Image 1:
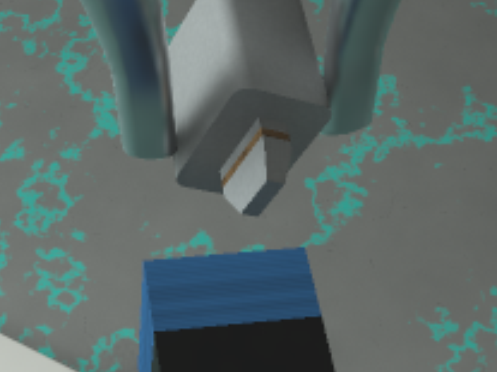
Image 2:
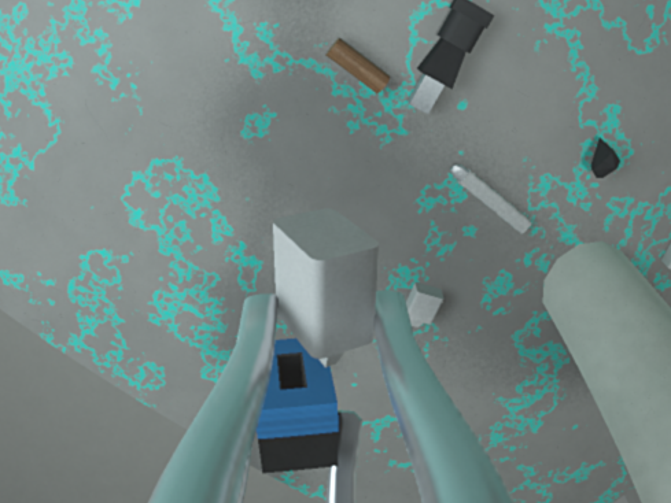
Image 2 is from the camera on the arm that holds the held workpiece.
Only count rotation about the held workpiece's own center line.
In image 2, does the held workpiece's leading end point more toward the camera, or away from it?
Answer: away
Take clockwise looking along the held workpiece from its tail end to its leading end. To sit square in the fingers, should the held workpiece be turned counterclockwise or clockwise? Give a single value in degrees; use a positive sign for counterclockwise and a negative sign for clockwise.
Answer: -27
